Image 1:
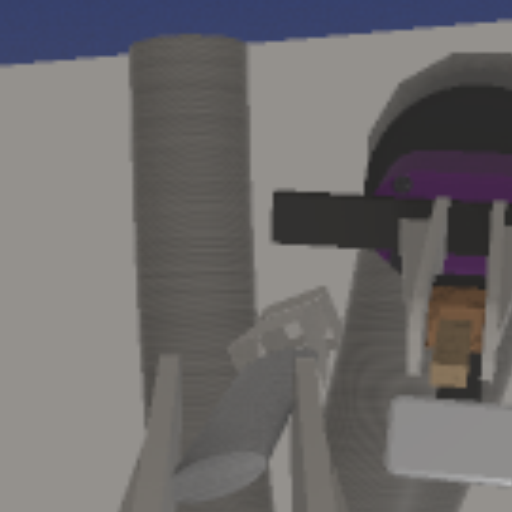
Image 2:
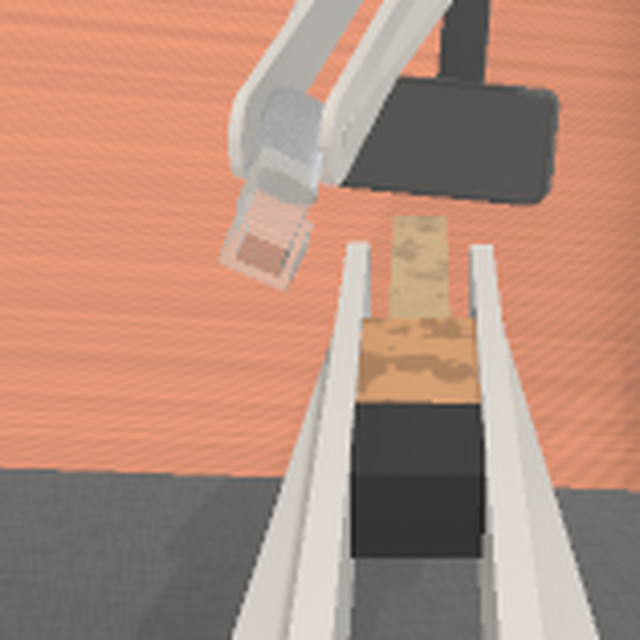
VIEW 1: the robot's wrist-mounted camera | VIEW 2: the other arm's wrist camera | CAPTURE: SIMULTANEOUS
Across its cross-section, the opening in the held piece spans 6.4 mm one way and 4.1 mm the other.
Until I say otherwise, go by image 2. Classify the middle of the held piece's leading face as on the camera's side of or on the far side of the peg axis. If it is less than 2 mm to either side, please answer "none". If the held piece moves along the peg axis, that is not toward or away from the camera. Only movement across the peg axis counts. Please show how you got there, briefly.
Leading end at [262, 255], peg at [420, 230]
Gap along the axis ≈ 26.3 mm
Pushed straight on, it lands at [240, 343]
Its miss has a component of 136.3 px away from the camera
Scale that way ≈ 7.93 px/mm
Offset = 136.3 / 7.93 = 17.2 mm
Answer: far side
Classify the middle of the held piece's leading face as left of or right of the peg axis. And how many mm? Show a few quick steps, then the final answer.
Leading end at [262, 255], peg at [420, 230]
Gap along the axis ≈ 26.3 mm
Pushed straight on, it lands at [240, 343]
Its miss has a component of 161.6 px left
Scale that way ≈ 8.71 px/mm
Offset = 161.6 / 8.71 = 18.6 mm
Answer: 18.6 mm left
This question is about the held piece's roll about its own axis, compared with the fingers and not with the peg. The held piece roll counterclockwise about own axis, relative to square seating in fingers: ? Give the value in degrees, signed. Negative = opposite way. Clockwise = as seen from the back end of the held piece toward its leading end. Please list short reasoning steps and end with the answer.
Across its leading end, its midline runs from [228, 240] to [297, 270]
Square in the fingers, that would run from [225, 254] to [300, 256]
So it's rolled about 24° counterclockwise
Answer: 24
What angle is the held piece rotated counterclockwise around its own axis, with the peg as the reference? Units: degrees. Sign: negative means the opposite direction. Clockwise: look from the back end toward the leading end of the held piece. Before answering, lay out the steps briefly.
Across its leading end, its midline runs from [228, 240] to [297, 270]
Matched to the peg, that would run from [225, 255] to [300, 255]
So it's rolled about 25° counterclockwise
Answer: 25
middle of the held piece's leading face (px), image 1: [304, 319]
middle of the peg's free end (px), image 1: [448, 375]
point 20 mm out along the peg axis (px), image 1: [443, 412]
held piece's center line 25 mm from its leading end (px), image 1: [278, 365]
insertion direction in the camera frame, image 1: [0.18, -0.25, 0.95]
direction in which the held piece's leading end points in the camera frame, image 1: [0.18, -0.25, 0.95]
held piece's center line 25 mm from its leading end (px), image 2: [279, 189]
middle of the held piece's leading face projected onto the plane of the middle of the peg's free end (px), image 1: [325, 281]
